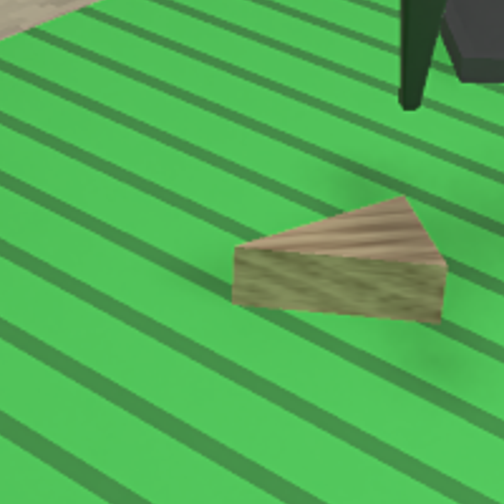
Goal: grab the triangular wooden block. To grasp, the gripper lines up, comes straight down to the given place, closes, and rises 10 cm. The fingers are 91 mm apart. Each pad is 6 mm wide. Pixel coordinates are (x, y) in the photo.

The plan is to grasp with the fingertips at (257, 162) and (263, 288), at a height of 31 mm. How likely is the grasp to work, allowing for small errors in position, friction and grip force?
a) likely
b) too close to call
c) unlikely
c
